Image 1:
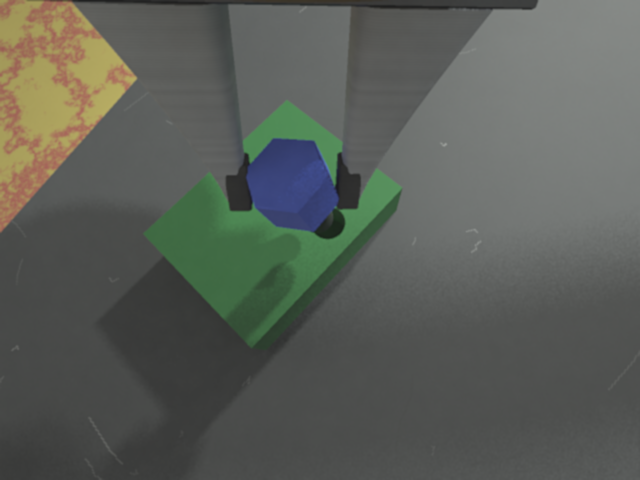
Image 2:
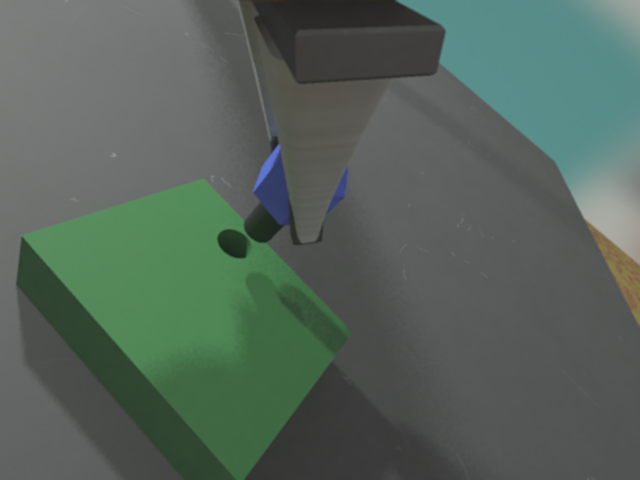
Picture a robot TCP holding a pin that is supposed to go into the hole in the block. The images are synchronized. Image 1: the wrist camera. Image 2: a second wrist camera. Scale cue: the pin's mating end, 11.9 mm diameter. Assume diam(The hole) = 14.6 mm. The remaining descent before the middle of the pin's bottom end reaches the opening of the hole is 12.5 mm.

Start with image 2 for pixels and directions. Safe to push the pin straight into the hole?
Not yet. Swing the pin's top 5° left and 8° away from the camera, pivoting on its tip. Move the pin 0.0041 m left and 0.0011 m away from the camera. Then guide it straight in.
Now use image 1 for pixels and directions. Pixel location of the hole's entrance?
(328, 222)
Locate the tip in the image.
(318, 219)
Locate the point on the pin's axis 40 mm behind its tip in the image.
(284, 173)
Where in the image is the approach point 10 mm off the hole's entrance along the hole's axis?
(326, 213)
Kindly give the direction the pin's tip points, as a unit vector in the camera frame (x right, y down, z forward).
[0.24, 0.28, 0.93]
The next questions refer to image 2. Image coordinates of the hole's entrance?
(235, 243)
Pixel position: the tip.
(256, 230)
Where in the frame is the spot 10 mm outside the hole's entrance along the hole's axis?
(245, 227)
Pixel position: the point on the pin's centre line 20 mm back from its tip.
(283, 200)
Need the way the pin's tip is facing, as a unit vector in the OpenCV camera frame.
[-0.56, 0.49, 0.67]
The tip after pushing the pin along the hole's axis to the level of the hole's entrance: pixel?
(243, 250)
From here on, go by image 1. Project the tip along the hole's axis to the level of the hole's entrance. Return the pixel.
(321, 230)
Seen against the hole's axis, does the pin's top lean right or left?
left
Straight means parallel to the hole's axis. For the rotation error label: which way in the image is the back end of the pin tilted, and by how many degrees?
Left, 9°
